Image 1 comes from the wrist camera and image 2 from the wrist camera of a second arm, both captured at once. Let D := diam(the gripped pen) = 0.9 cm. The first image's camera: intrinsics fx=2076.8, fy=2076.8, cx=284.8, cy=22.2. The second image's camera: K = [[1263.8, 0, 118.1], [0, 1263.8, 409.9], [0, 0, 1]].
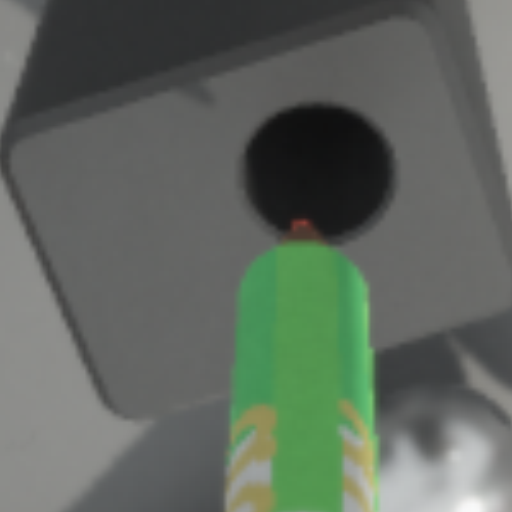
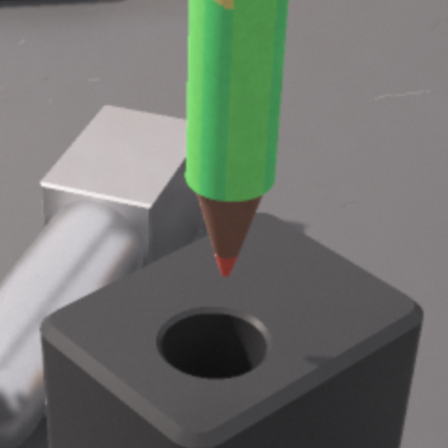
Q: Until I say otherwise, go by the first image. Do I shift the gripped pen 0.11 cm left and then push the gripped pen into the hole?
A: Not yet. That move goes the wrong way. Shift the gripped pen 0.11 cm right. Then slide it straight in.
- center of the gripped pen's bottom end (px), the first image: (302, 224)
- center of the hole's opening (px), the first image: (316, 175)
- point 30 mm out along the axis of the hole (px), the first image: (319, 365)
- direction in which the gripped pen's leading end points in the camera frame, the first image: [0.01, -0.35, 0.94]
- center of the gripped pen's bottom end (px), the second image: (225, 274)
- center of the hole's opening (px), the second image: (213, 341)
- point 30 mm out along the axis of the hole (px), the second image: (224, 96)
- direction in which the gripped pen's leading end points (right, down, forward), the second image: [0.02, 0.74, 0.67]
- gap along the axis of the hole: 0.89 cm
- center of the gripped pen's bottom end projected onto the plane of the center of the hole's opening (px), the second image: (222, 339)
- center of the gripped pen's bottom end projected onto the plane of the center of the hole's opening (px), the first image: (302, 175)

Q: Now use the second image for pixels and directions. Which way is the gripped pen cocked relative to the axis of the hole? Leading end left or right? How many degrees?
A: 0 deg
